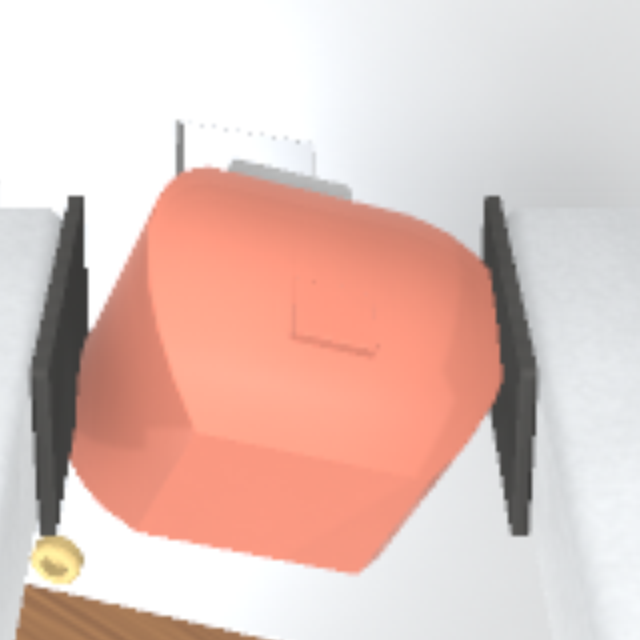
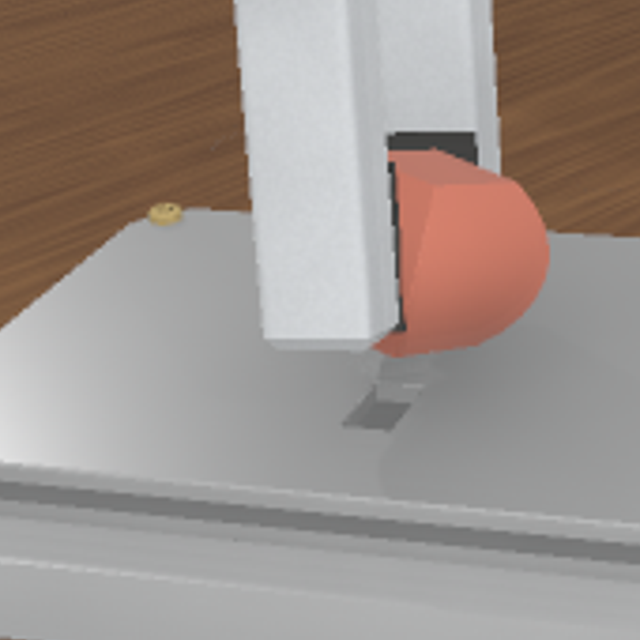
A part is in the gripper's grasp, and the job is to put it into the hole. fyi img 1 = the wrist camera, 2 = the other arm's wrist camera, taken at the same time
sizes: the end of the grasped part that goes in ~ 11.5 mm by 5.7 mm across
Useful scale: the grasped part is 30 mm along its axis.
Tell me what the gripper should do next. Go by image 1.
Swing the part's tail end 17 deg left and 10 deg to the near side, pivoting on its tip. Roll it 20 deg counterclockwise, as seen from its tail end. Shift the part 4 mm left and 2 mm to the far side. Then push it straight in.

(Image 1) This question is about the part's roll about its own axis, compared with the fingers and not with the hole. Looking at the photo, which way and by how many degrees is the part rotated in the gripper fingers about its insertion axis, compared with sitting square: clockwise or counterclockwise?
clockwise, 20°

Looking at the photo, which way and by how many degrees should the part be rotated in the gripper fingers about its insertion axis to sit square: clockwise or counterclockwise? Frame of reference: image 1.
counterclockwise, 20°

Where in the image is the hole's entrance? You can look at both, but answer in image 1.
(243, 165)

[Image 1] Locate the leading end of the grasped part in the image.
(280, 189)

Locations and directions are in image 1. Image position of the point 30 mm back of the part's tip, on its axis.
(280, 506)

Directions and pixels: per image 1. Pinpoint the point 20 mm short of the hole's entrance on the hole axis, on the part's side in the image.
(181, 309)

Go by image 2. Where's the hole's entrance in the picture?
(382, 406)

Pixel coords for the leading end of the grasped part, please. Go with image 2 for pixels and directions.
(387, 370)

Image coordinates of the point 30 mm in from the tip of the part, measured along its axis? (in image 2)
(435, 167)

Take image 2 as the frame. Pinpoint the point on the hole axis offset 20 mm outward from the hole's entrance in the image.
(369, 274)

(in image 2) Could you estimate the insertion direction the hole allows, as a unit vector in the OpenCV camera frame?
[0.03, 0.89, 0.45]

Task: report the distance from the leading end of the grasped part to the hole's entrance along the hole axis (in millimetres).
3 mm

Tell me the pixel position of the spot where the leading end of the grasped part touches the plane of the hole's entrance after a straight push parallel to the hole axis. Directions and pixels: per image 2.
(389, 391)

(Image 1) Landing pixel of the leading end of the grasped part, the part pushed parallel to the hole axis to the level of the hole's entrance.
(289, 168)

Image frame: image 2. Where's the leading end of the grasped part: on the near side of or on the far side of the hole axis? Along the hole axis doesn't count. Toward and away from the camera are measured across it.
Far side

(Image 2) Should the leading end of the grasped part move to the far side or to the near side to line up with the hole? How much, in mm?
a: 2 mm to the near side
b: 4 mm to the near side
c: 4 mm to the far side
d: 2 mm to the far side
b

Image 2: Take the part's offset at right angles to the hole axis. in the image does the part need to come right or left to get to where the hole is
left

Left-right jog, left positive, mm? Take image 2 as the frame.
1 mm
